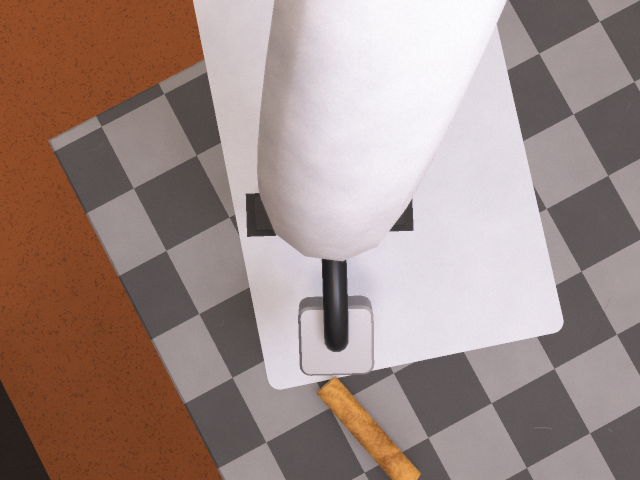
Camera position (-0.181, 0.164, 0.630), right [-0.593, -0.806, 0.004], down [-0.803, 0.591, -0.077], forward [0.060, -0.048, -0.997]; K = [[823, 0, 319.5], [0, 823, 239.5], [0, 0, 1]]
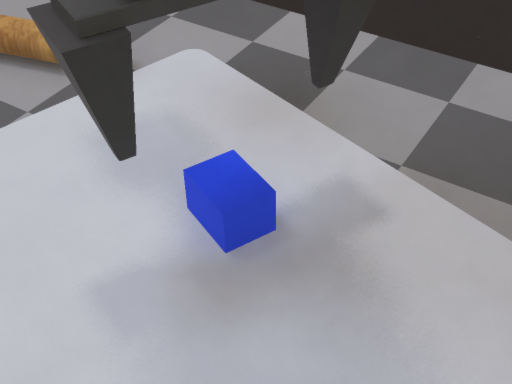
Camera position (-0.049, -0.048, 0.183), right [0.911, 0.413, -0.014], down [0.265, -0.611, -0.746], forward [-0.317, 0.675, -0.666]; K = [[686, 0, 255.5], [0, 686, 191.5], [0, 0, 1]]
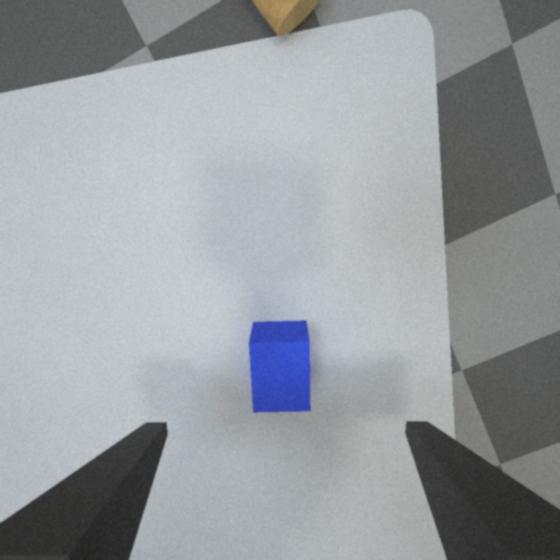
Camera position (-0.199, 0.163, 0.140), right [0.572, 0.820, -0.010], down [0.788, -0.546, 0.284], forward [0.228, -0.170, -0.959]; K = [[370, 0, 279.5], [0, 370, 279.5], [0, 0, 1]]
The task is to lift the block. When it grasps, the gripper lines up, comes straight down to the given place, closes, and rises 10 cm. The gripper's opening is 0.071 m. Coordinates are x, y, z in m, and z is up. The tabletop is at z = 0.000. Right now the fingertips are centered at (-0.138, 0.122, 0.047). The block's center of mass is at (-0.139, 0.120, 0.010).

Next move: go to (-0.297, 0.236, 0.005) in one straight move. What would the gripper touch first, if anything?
The rod
